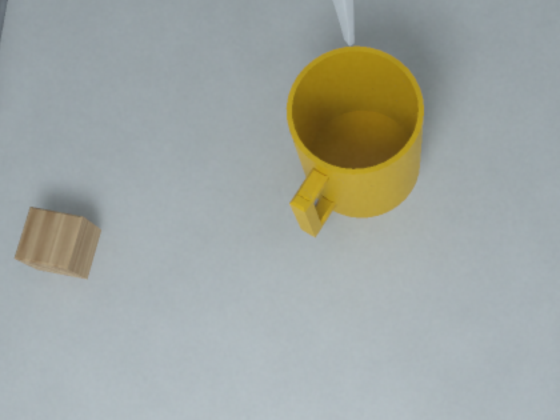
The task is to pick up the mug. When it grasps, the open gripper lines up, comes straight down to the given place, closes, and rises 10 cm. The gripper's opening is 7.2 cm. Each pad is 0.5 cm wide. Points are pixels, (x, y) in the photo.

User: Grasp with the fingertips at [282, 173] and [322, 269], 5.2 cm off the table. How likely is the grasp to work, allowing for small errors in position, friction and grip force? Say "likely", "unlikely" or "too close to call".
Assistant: too close to call
